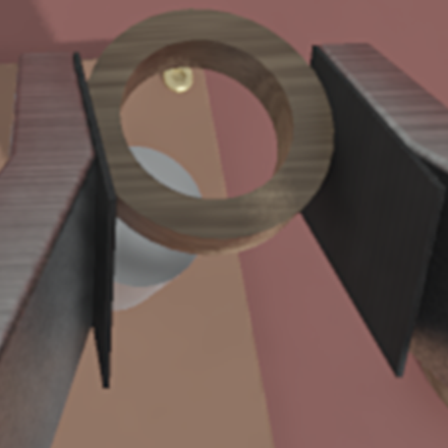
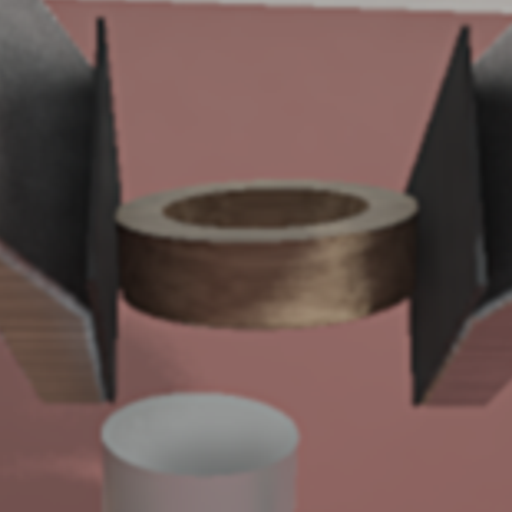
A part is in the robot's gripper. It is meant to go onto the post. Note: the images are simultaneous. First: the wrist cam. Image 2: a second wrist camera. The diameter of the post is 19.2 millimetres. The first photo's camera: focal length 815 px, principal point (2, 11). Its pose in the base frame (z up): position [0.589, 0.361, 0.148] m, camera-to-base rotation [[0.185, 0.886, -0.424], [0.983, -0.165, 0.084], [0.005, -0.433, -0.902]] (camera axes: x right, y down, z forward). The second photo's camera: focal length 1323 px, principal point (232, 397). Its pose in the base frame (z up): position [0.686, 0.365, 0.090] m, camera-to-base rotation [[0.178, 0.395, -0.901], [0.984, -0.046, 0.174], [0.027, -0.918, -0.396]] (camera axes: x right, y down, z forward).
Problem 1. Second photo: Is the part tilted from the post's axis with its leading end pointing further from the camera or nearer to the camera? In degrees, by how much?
4° nearer
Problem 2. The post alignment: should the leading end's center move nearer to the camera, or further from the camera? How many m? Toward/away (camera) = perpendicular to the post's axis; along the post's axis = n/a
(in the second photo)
0.0068 m nearer
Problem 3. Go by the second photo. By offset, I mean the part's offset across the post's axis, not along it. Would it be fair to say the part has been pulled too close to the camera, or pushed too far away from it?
pushed
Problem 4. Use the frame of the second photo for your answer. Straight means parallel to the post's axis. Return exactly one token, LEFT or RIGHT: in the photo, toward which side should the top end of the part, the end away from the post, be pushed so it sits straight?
RIGHT
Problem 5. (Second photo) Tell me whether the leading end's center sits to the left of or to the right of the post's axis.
right
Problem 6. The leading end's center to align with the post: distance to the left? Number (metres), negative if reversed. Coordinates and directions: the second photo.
0.0062
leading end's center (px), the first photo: (195, 139)
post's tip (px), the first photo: (135, 214)
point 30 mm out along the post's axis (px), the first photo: (179, 154)
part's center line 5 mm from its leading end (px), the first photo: (202, 124)
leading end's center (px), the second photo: (267, 288)
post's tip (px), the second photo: (200, 432)
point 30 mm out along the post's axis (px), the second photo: (206, 124)
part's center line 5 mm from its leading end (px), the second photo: (266, 238)
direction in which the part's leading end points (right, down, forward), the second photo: [0.03, 0.94, 0.33]
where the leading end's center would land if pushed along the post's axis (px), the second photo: (262, 405)
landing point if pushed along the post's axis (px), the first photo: (176, 165)
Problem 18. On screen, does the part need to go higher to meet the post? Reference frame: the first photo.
No
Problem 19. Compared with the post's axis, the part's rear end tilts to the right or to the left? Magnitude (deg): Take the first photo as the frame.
3° left
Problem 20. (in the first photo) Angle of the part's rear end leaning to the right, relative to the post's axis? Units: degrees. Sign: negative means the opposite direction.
-3
